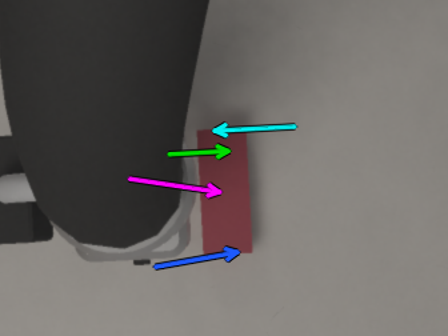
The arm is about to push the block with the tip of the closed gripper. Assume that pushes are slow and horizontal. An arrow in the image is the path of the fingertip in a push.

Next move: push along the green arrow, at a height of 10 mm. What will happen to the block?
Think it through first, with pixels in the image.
The push goes from (169, 154) to (228, 151).
In the image, it goes mostly right.
The center of mass is at (224, 191).
The push's line passes above the center of mass.
Pushing right, above the center of mass, turns it clockwise.
Answer: It slides, and turns clockwise by about 25° (seen from above).
